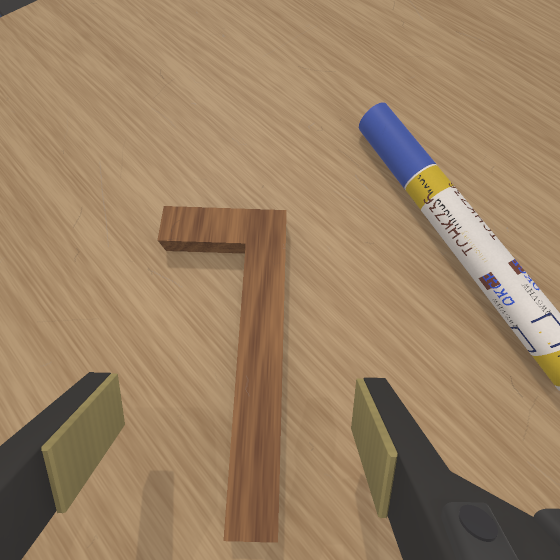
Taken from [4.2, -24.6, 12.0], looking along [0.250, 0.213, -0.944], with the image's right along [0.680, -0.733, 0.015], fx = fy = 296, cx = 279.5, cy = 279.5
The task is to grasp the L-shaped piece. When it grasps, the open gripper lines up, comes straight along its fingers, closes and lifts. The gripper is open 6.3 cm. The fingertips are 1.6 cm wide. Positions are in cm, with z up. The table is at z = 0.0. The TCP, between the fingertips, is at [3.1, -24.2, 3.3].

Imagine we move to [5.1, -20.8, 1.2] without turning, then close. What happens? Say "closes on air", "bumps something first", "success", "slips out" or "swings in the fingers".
success
